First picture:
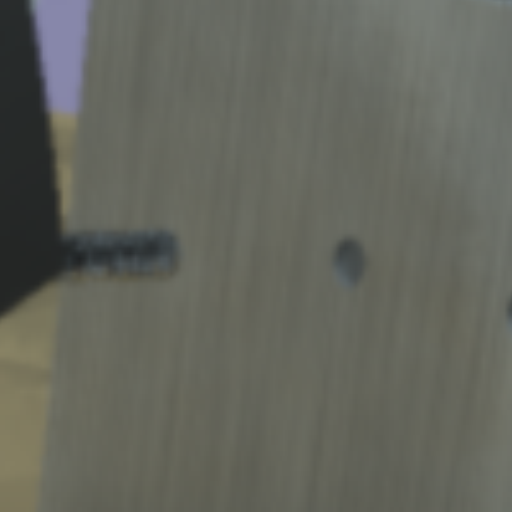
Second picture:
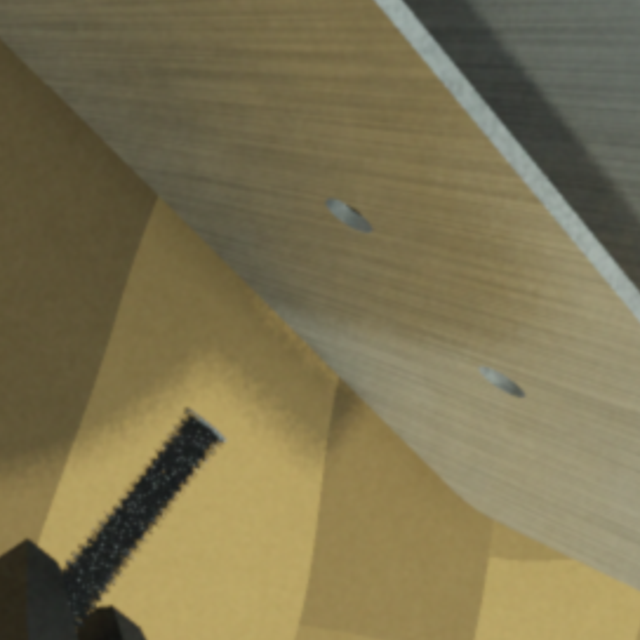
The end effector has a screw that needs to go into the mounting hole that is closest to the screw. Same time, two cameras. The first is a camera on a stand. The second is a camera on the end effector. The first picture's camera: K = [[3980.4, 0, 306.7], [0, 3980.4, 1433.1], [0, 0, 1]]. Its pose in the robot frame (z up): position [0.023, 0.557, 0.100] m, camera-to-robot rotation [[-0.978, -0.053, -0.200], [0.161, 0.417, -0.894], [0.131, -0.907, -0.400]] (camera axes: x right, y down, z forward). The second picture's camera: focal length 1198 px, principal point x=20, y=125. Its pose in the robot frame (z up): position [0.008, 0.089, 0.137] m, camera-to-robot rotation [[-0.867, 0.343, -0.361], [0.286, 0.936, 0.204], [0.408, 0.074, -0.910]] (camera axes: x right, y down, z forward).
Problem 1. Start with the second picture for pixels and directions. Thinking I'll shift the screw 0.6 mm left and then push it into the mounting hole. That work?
No. Tilt the screw's tail end 2 degrees right and 3 degrees closer to the camera, pivoting on its leading end. Then make that move, and push it straight in.
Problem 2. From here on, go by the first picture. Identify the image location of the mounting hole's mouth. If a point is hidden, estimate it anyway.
x=349, y=262
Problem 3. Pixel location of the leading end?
x=167, y=253
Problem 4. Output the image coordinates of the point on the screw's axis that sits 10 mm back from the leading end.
x=87, y=257
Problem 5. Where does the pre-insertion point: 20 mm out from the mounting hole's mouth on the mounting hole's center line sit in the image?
x=199, y=258
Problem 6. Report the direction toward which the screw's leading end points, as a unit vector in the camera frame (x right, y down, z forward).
[0.78, -0.21, 0.58]
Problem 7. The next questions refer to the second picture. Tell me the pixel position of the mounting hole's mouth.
x=348, y=215
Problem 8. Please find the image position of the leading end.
x=207, y=423
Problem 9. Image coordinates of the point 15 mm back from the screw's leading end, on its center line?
x=105, y=553
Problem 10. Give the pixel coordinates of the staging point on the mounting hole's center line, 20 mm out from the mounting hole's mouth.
x=229, y=380
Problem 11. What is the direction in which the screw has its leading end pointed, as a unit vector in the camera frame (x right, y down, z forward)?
[0.64, -0.75, 0.16]
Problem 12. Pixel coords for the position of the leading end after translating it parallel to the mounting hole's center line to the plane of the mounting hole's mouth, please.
x=354, y=219
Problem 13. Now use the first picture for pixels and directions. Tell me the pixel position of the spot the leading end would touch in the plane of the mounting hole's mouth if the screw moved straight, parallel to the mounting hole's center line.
x=352, y=259
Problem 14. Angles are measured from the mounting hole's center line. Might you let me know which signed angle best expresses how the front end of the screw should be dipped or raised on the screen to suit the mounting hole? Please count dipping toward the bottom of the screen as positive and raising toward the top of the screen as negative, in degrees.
+3°
